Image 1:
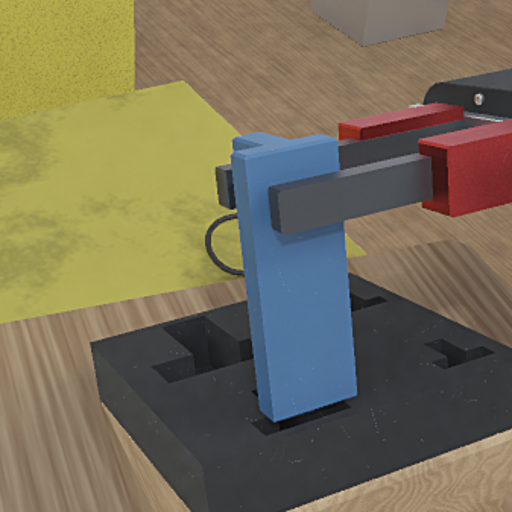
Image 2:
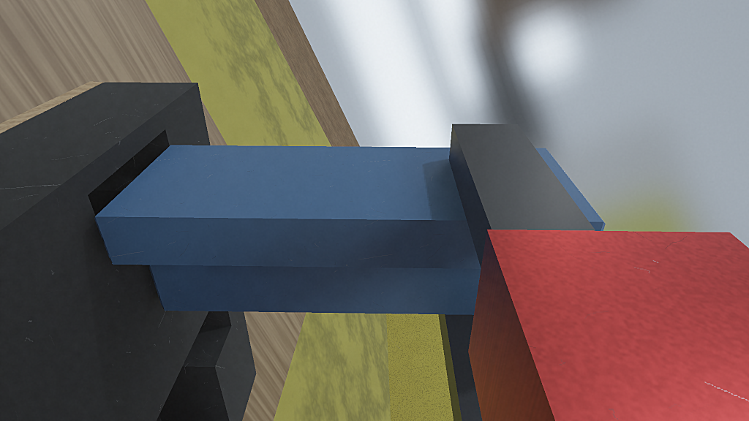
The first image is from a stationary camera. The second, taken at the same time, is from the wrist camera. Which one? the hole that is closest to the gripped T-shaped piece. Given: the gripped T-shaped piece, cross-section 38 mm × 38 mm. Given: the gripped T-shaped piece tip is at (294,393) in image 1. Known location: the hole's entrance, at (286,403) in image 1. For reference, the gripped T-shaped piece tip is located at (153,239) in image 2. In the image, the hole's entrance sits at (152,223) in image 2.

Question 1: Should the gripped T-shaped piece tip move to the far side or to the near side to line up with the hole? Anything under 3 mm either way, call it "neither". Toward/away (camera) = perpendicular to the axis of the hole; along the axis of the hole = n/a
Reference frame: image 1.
Near side

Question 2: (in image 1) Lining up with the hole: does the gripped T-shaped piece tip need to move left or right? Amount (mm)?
3.5 mm left

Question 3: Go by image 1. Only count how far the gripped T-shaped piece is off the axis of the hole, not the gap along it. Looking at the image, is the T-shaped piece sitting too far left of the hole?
No
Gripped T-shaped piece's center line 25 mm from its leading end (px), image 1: (288,338)
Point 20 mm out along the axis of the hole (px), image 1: (281,359)
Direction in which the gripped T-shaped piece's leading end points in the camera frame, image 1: [0.11, 0.94, 0.33]
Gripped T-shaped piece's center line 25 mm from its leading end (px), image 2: (247,240)
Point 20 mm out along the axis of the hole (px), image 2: (225,223)
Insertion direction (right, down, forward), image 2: [-1.00, -0.01, 0.01]
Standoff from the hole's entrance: 2.0 mm
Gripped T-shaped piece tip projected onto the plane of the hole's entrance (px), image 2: (145,239)
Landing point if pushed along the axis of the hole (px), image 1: (294,398)

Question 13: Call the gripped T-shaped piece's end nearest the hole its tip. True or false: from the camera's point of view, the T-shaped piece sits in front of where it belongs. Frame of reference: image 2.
True

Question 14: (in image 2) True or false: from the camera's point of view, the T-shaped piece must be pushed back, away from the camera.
True
